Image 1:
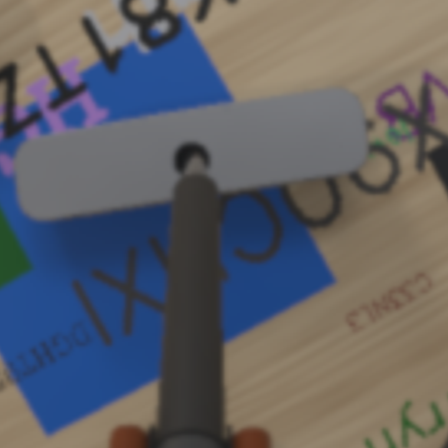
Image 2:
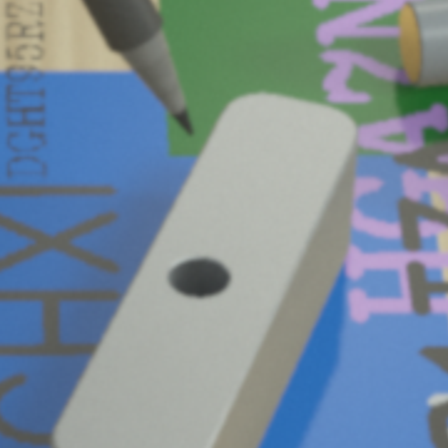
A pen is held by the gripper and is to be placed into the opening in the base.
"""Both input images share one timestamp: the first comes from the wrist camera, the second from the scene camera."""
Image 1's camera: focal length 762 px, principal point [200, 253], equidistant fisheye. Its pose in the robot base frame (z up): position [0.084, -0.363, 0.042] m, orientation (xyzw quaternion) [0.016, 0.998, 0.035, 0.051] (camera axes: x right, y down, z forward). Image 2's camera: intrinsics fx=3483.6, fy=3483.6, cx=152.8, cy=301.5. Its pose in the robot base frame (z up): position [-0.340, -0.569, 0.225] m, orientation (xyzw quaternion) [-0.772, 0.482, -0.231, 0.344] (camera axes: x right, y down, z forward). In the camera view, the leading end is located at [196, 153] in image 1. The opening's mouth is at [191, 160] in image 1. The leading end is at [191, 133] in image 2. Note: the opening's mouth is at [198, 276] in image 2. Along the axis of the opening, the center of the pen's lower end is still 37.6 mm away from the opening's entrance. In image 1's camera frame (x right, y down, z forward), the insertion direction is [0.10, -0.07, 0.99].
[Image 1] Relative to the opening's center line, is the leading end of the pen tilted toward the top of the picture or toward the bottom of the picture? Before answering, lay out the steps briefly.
Leading end at [196, 153]
50 mm back along its center line: [194, 257]
If it were straight, that would be at [169, 138]
The difference has a component of 119.5 px toward the bottom of the picture
At about 4.98 px/mm, that's 119.5 / 4.98 = 24.0 mm
Its back end leans asin(24.0 / 50) = 29° that way, so its leading end points toward the top of the picture
Answer: Up

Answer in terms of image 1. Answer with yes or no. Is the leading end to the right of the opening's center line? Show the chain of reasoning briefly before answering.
Leading end at [196, 153], opening at [191, 160]
Gap along the axis ≈ 37.6 mm
Pushed straight in, it lands at [209, 160]
Its miss has a component of 18.1 px to the right
Scale that way ≈ 3.2 px/mm
Offset = 18.1 / 3.2 = 5.7 mm
Answer: Yes
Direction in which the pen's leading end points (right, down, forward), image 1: [0.00, -0.54, 0.84]
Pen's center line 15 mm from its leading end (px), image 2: [153, 66]
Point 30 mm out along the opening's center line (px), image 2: [204, 149]
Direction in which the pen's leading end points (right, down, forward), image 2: [0.44, 0.76, 0.47]
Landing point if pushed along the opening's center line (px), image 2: [185, 294]

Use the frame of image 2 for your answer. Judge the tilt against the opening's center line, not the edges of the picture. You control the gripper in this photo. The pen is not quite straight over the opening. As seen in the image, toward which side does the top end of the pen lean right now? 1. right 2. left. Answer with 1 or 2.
2

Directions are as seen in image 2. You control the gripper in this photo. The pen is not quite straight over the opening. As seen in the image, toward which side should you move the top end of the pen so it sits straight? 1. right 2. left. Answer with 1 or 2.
1
